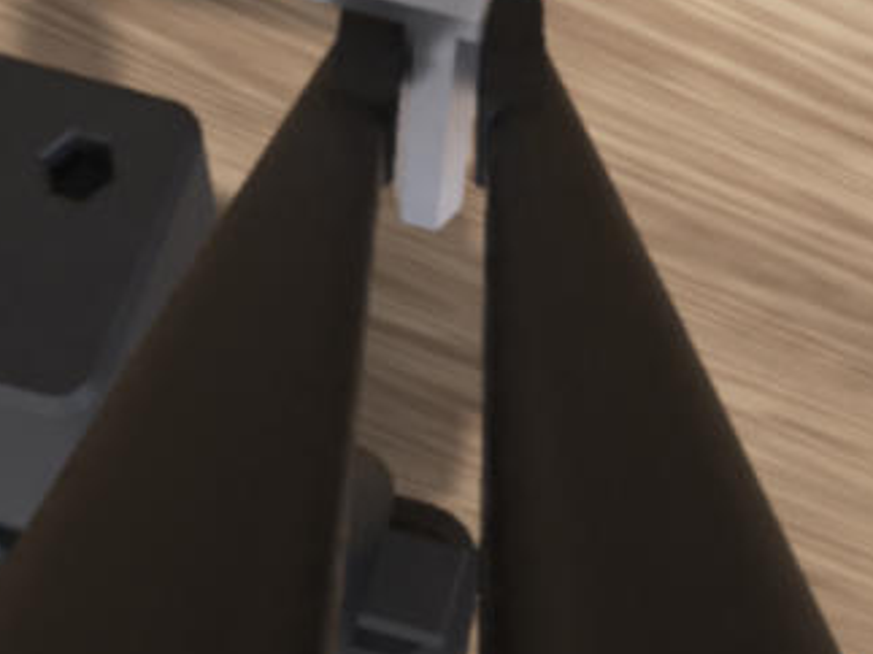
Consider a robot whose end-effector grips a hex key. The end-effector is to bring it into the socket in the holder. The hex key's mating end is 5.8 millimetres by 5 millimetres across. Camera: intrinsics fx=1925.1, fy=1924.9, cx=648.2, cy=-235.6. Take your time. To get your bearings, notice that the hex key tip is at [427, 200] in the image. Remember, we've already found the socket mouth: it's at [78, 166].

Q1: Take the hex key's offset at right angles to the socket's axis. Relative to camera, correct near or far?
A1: Far
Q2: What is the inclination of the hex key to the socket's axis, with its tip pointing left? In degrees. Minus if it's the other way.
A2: +1
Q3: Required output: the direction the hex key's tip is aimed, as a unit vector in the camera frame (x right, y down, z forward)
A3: [-0.13, 0.57, 0.81]
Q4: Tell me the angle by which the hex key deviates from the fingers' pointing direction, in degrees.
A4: 57°
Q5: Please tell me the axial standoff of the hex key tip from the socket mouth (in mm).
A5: 8.4 mm
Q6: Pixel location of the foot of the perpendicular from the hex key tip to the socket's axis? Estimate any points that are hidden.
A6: [65, 127]
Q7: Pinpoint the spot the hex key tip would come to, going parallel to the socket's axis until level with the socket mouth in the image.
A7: [425, 236]
